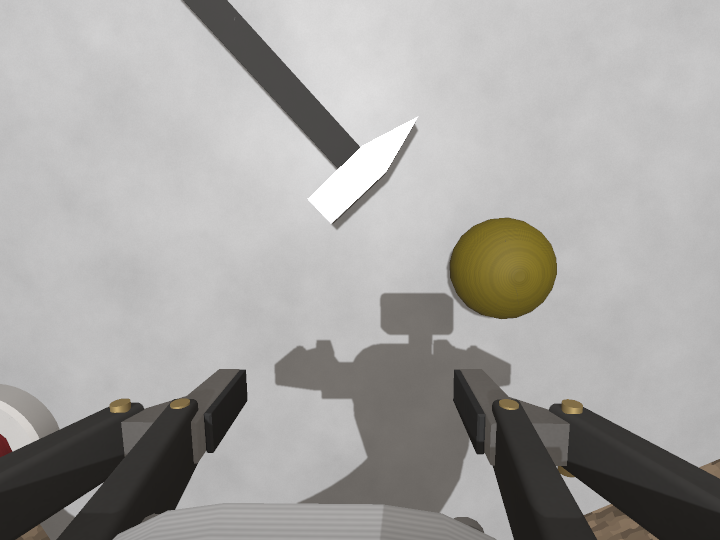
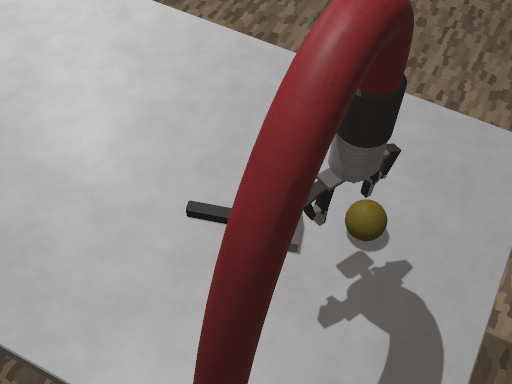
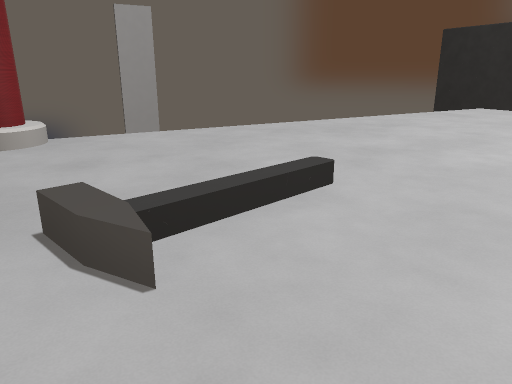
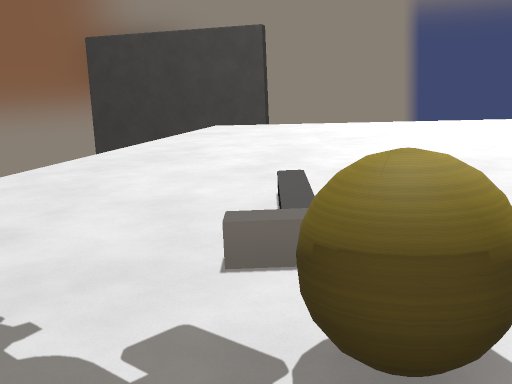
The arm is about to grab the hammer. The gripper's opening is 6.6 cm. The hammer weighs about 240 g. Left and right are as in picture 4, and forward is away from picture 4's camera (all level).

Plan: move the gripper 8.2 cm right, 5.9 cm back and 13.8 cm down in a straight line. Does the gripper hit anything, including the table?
Yes.
